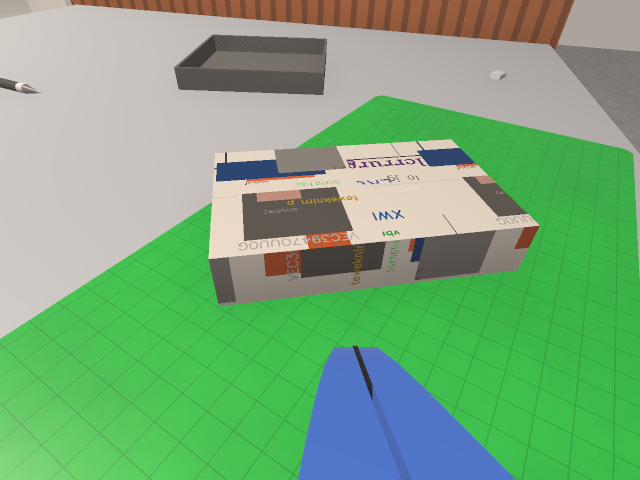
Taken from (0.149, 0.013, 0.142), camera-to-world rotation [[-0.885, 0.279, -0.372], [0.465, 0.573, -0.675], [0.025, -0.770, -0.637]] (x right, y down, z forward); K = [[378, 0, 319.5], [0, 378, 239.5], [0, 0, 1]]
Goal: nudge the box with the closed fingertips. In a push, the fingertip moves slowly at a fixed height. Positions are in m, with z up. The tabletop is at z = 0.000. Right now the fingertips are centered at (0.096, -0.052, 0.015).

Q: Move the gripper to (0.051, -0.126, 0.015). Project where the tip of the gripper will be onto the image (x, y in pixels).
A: (352, 223)

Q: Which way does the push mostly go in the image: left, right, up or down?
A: up

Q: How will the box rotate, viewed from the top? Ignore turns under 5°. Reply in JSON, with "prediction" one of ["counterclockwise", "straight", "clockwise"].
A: {"prediction": "straight"}

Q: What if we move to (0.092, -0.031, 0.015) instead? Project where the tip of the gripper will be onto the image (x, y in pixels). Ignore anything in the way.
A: (395, 400)

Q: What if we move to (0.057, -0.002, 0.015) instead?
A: (533, 432)
